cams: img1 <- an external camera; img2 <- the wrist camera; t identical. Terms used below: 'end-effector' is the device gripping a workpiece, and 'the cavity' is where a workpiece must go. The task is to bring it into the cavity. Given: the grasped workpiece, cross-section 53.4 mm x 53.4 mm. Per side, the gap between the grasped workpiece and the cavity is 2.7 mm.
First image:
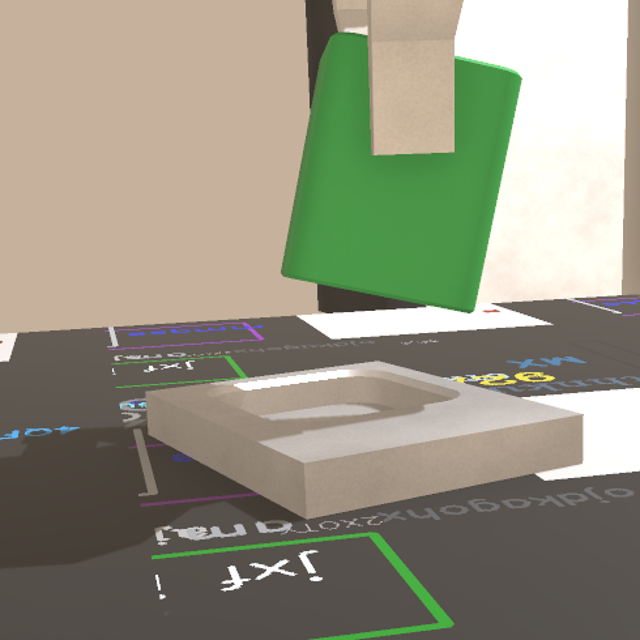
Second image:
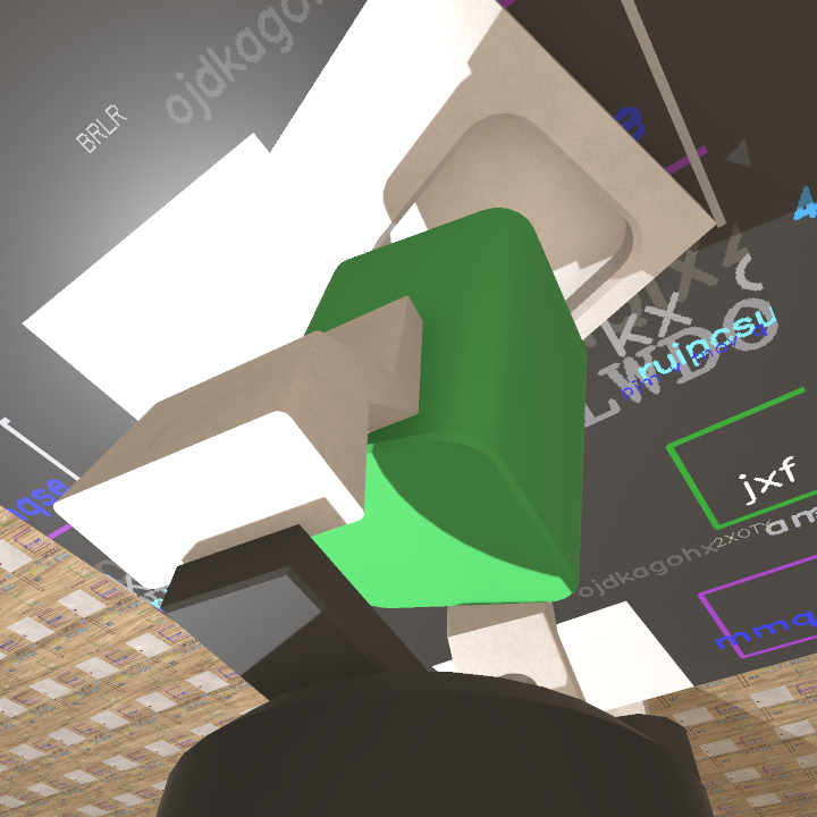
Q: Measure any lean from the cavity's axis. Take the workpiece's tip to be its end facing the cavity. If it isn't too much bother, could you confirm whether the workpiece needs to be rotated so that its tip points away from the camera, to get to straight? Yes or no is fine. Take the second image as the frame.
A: Yes

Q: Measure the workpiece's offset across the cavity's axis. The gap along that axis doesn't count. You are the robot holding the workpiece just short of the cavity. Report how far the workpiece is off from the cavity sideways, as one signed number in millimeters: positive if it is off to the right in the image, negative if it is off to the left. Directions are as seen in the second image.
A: -13.1 mm

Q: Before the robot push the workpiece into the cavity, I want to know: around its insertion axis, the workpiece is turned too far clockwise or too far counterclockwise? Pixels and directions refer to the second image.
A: Too far clockwise

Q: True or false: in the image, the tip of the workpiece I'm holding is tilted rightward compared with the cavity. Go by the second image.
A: True

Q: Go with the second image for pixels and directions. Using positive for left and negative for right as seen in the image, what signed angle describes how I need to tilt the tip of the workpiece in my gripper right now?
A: 11°

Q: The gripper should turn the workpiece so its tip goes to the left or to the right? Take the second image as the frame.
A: So the tip goes to the left.

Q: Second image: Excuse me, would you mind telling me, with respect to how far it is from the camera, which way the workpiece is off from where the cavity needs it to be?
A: Too far from the camera

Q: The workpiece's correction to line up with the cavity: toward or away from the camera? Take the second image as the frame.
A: Toward

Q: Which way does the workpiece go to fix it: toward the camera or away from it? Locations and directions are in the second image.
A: Toward the camera, 1.4 mm.
